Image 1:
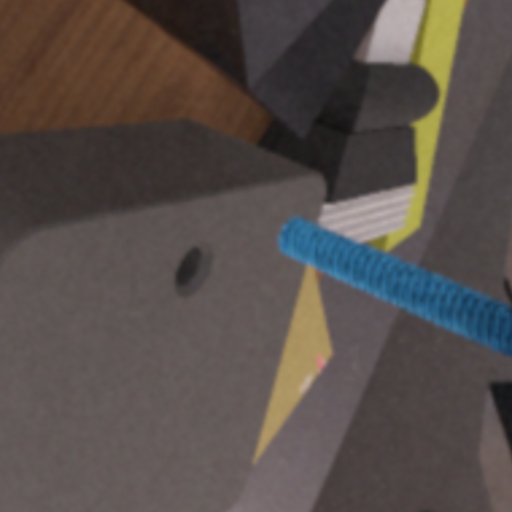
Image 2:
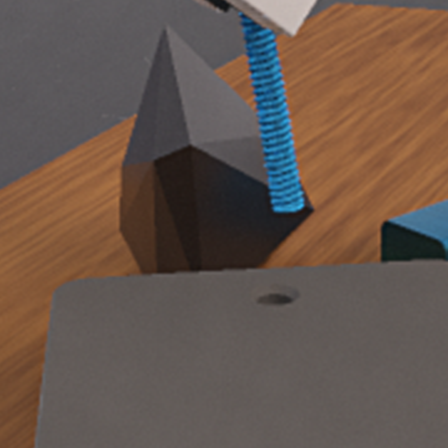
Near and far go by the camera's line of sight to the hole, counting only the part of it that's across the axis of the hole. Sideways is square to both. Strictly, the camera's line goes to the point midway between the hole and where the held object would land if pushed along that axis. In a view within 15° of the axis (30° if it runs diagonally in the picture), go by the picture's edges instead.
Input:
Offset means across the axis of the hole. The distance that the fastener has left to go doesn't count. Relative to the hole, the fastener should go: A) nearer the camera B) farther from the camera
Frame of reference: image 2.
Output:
A
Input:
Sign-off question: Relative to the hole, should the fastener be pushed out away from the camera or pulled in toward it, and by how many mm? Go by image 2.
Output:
In toward the camera, 8.9 mm
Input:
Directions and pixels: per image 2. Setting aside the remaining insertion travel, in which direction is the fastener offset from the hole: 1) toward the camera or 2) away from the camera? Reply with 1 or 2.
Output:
2
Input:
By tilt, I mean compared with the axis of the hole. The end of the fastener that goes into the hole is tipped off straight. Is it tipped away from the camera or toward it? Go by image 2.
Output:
toward
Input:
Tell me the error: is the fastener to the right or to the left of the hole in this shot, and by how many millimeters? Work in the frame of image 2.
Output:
To the right, 2.3 millimeters
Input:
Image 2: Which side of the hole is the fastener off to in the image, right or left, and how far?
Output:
Right, 2.3 mm
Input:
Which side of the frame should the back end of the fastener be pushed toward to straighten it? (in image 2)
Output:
Right
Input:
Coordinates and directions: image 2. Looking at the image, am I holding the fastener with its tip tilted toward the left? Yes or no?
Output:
No
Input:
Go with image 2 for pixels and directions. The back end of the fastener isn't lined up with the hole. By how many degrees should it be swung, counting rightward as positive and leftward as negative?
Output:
+9°
